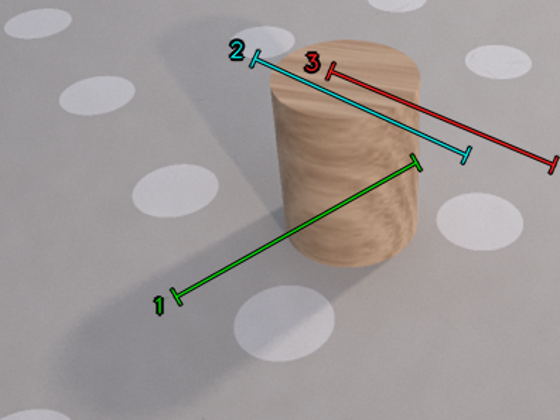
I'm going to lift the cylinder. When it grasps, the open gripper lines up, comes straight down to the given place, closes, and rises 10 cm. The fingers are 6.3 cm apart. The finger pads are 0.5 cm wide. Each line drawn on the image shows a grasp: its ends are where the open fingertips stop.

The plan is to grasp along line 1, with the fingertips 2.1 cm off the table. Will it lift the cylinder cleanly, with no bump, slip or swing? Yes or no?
No
